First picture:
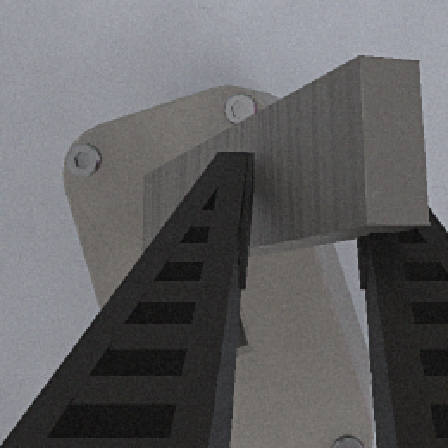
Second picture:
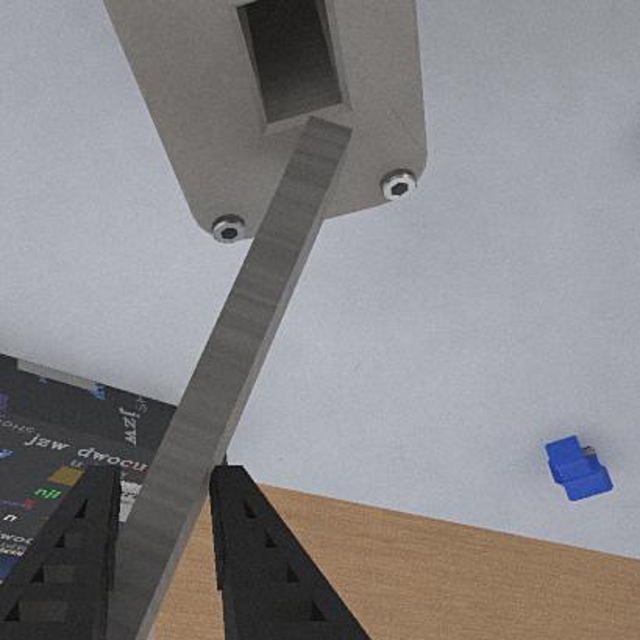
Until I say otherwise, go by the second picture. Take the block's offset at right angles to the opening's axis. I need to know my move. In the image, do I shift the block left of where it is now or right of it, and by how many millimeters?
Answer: Left of it, 1.2 mm
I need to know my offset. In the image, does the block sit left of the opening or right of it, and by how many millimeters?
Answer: Right of it, 1.2 mm
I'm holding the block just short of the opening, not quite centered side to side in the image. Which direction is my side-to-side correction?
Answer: Leftward.
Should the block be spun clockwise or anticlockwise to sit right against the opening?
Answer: anticlockwise
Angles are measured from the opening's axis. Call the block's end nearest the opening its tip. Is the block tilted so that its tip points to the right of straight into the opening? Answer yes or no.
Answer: yes
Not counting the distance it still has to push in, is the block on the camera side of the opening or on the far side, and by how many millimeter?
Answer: On the far side, 15.1 mm.
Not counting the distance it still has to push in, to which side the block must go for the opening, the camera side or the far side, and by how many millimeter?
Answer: To the camera side, 15.1 mm.
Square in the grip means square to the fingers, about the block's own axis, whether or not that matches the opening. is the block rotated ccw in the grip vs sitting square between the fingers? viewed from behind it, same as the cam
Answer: yes
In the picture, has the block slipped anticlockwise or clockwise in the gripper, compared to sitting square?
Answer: anticlockwise
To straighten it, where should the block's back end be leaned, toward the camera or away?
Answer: It should be leaned toward the camera.
